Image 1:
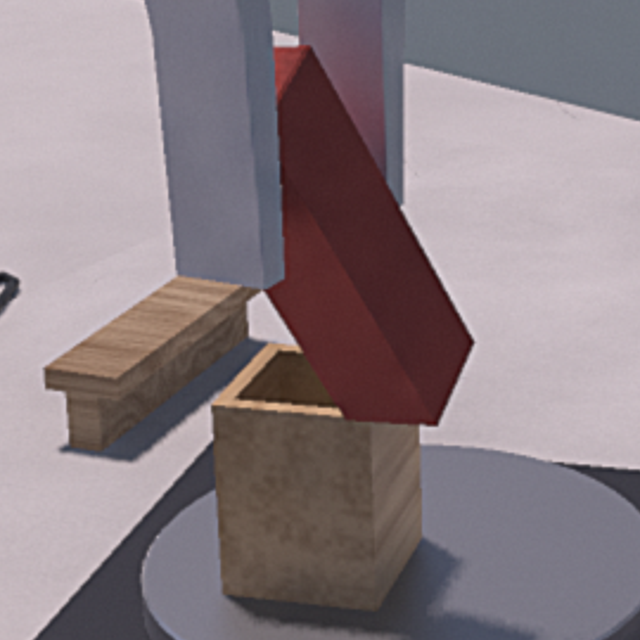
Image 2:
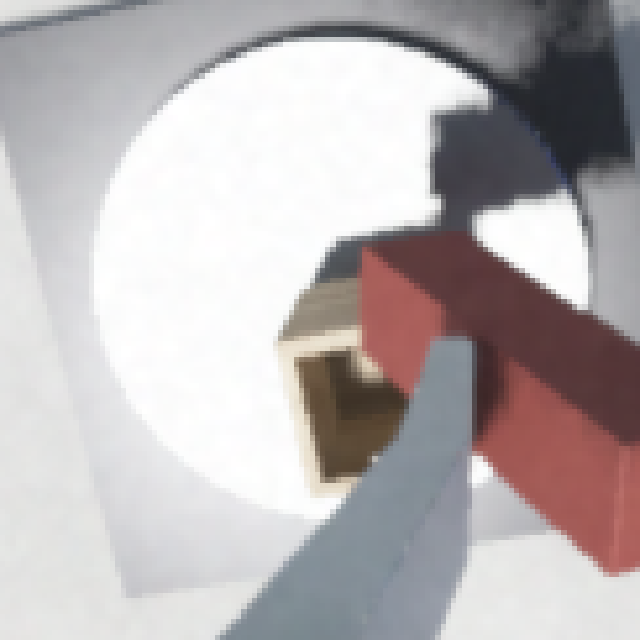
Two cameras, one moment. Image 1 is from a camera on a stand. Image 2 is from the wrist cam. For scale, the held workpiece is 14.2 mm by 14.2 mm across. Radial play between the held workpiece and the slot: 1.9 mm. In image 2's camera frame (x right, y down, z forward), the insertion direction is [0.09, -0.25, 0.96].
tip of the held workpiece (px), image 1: (411,383)
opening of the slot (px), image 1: (317,379)
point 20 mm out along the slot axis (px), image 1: (311,243)
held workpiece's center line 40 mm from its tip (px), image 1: (288,176)
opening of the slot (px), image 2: (373,409)
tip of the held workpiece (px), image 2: (410,288)
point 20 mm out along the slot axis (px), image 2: (361,466)
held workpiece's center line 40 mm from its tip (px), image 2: (589,427)
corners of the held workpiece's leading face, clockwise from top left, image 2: (359,243), (462,228), (457,331), (357,349)
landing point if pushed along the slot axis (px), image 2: (411,280)
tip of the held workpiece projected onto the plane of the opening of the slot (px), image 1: (412,413)
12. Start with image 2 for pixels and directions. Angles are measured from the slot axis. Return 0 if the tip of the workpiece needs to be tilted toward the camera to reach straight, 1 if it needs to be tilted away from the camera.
1
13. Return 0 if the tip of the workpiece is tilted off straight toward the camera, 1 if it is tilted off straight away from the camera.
0
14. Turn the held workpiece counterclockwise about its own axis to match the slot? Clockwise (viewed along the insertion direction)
yes
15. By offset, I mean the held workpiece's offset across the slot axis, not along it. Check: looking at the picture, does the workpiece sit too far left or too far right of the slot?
Too far right
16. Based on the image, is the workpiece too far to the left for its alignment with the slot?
No
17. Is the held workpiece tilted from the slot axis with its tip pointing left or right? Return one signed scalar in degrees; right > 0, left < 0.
-31
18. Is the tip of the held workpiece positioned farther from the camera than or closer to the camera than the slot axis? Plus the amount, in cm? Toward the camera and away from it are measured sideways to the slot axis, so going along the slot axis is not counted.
closer, 1.83 cm
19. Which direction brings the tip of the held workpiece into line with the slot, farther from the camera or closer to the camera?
farther
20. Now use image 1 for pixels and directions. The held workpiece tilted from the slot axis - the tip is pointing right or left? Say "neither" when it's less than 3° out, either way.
right
